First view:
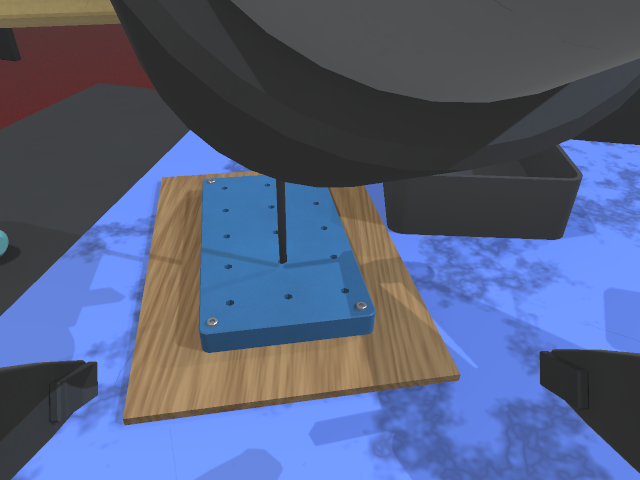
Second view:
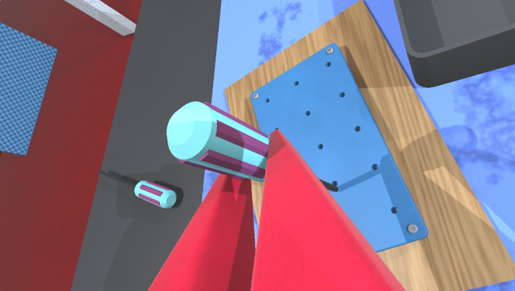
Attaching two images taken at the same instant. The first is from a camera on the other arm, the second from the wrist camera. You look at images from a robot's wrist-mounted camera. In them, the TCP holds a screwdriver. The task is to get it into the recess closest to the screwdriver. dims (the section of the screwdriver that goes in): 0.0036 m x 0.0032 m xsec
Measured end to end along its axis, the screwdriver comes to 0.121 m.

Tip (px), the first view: (283, 261)
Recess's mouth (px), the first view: (281, 261)
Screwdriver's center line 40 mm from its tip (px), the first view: (280, 184)
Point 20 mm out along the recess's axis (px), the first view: (280, 225)
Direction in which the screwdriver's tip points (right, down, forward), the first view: [-0.01, 0.83, 0.56]
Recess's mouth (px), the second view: (334, 183)
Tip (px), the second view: (335, 189)
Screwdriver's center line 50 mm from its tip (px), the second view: (298, 174)
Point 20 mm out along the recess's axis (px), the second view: (322, 178)
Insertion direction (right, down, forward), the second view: [0.53, 0.24, 0.81]
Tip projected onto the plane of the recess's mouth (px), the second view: (337, 189)
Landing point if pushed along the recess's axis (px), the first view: (283, 266)

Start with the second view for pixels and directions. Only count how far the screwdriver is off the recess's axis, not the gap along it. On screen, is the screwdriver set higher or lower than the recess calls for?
lower

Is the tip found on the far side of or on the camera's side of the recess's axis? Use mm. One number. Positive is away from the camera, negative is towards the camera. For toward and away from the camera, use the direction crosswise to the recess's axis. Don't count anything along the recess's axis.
-3.1

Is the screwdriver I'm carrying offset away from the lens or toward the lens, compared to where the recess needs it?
It's offset toward the lens.

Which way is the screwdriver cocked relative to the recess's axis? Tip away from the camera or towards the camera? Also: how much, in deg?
0°

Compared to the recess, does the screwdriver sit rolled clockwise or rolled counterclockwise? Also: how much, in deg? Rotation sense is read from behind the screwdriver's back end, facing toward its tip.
Unclear from this view: probably between 2° clockwise and 36° counterclockwise. I'd look again from closer, or from another side.

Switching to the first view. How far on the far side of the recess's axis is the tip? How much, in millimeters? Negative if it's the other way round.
-4.0

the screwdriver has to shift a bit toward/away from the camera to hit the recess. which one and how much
away, 4.0 mm

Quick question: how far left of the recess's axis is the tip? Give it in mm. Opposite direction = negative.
-0.7

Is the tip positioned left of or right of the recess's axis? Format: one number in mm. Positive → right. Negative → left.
0.7
